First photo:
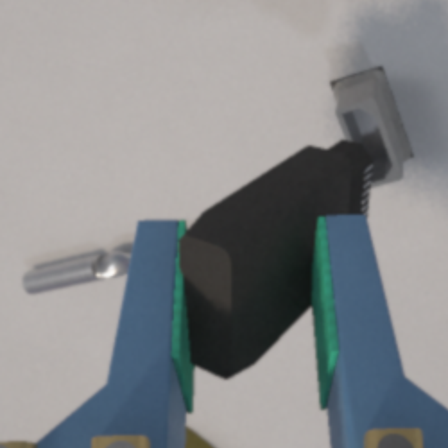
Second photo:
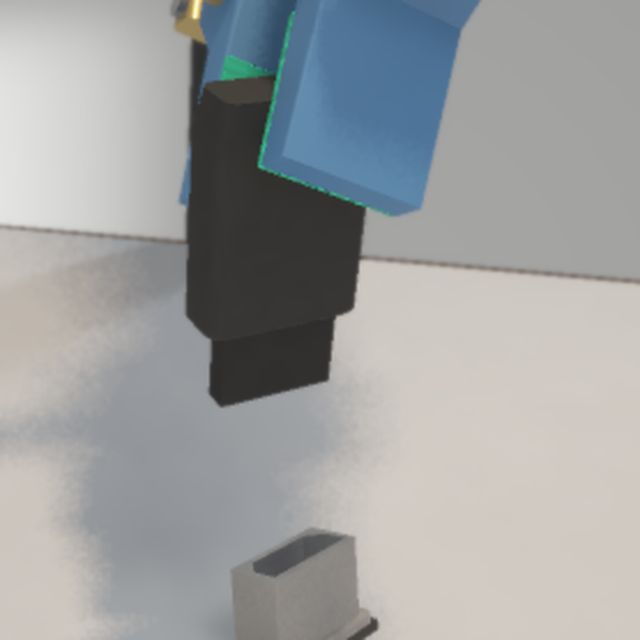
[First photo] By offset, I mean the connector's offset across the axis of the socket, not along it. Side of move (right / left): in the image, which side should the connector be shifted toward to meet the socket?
Right

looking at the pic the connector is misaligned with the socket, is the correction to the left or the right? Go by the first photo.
to the right

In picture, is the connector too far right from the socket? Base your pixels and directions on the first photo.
No

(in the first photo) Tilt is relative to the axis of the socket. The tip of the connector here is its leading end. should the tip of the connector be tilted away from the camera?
no

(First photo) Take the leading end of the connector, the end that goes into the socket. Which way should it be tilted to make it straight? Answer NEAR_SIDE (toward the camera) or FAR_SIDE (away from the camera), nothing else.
NEAR_SIDE

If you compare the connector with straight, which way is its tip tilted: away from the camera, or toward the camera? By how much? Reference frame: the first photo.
Away from the camera, 2 degrees

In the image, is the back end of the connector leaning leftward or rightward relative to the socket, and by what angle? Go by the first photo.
Leftward, 22°

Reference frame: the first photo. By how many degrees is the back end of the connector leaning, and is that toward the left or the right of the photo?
22°, toward the left.

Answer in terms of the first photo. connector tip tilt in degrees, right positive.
22

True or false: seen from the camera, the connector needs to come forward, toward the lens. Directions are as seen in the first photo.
False

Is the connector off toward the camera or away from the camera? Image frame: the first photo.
toward the camera

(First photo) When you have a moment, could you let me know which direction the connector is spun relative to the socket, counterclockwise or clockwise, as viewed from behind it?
Clockwise

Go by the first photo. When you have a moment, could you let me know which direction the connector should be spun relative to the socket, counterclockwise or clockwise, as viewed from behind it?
Counterclockwise

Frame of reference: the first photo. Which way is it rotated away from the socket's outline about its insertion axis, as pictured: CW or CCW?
CW
